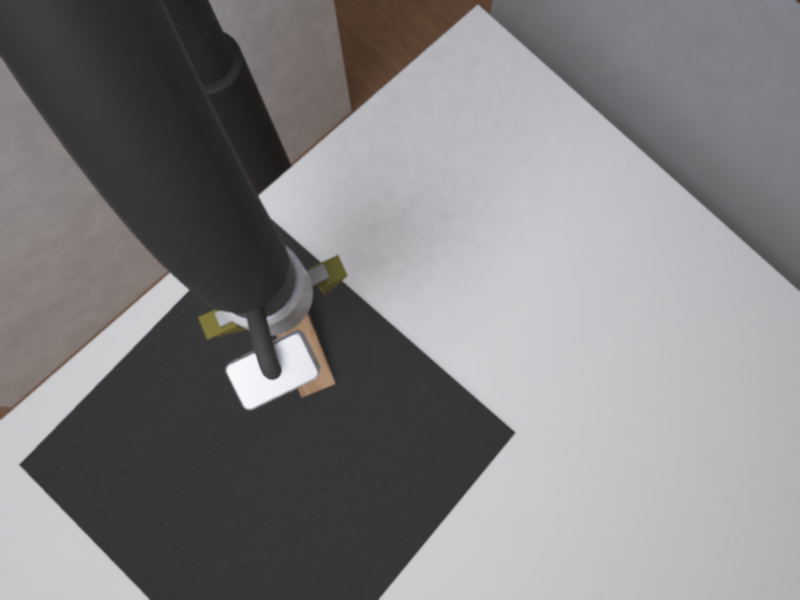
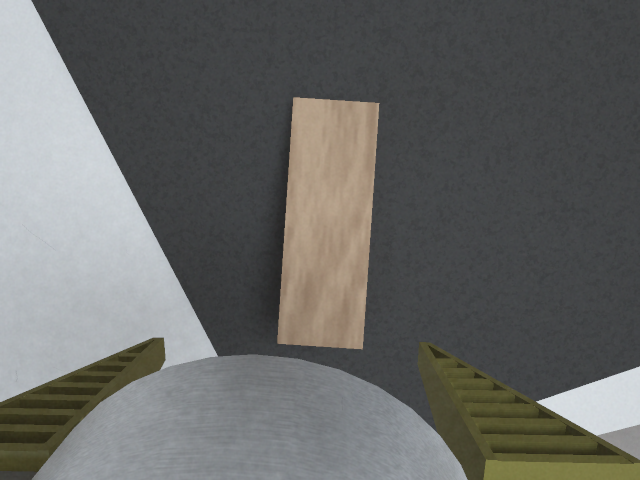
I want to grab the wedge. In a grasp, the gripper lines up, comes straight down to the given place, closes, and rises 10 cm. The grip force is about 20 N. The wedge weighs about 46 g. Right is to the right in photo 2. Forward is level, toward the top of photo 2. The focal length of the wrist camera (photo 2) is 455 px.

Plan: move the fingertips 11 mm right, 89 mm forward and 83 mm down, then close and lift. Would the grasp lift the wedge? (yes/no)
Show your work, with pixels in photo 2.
Open fingertips: [239, 70] and [418, 72]
Their height above the table: 15 mm
Way in: clear.
Between the pads: nothing. They close 54 mm to the side of it.
Answer: no

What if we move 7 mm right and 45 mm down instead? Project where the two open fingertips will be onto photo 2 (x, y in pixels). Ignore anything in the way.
[220, 295] and [414, 298]

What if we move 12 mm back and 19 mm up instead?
[144, 422] and [429, 427]
